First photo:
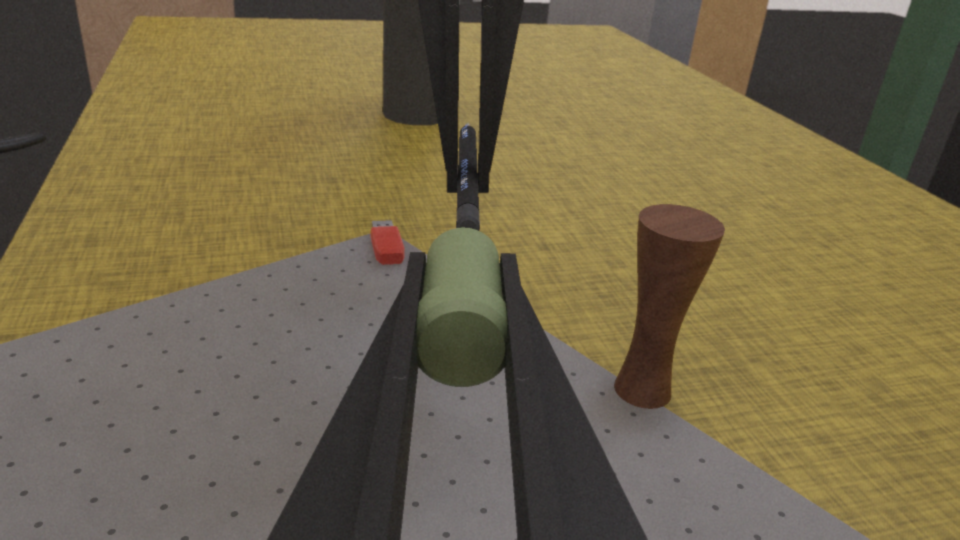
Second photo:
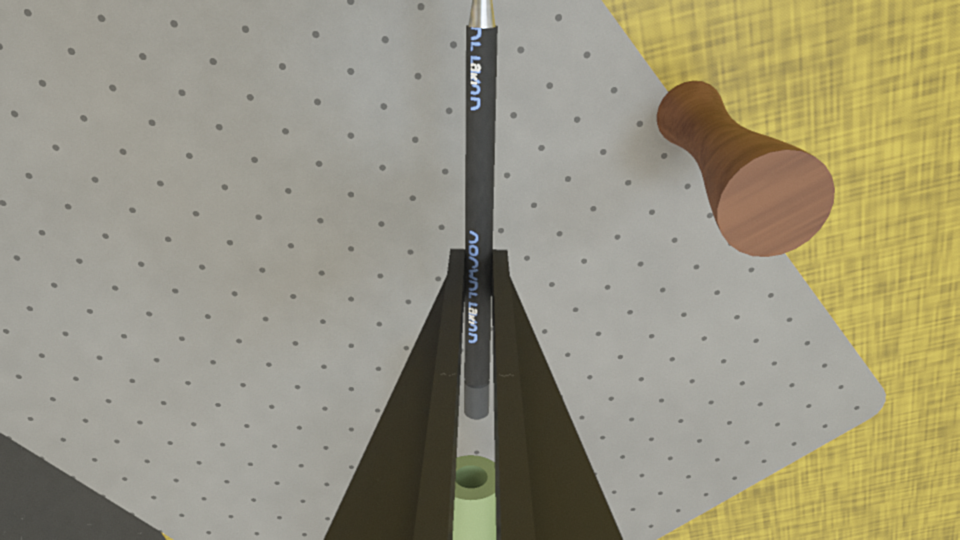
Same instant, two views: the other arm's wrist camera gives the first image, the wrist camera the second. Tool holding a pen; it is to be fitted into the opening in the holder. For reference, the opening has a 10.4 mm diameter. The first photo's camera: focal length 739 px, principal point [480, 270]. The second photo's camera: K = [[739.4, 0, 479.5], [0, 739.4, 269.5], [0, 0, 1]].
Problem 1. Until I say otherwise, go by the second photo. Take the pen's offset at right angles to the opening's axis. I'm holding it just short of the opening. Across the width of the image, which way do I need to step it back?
To the left.

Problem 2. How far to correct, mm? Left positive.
1.4 mm
